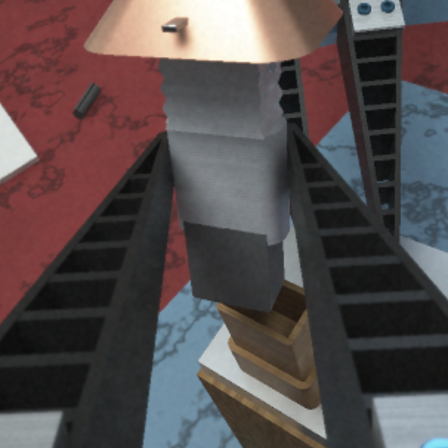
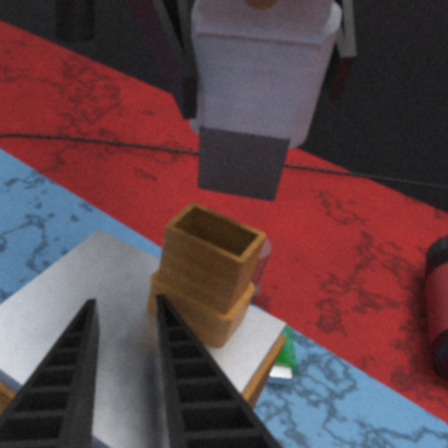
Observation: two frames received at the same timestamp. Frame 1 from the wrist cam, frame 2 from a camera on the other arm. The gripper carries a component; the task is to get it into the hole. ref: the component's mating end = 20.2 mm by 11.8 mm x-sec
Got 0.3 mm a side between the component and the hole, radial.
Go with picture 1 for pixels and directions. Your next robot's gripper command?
Tilt the component's upper end 15° left and 14° to the near side, pivoting on its tip. Twist it 18° clockwise, as seen from its upper end. Shift the component 5.5 mm right and 3.0 mm to the far side. Then guide it straight in.

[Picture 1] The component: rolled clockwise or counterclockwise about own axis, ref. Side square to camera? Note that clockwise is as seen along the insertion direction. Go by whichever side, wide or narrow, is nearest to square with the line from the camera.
Clockwise

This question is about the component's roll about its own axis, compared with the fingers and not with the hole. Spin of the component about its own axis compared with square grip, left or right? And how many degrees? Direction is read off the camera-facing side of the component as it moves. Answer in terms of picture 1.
Left, 21°
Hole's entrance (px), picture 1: (266, 301)
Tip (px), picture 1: (239, 290)
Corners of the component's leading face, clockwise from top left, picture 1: (212, 270), (282, 283), (269, 313), (194, 297)
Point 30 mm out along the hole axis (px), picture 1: (240, 234)
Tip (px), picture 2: (239, 178)
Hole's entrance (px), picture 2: (215, 230)
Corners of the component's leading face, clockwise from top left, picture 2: (209, 157), (280, 168), (272, 201), (199, 189)
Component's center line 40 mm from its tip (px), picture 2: (259, 45)
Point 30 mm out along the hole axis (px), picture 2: (240, 130)
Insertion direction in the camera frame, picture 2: [-0.06, 0.71, 0.70]
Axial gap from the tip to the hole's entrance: 14.0 mm
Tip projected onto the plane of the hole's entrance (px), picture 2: (228, 221)
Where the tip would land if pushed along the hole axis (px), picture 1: (251, 319)
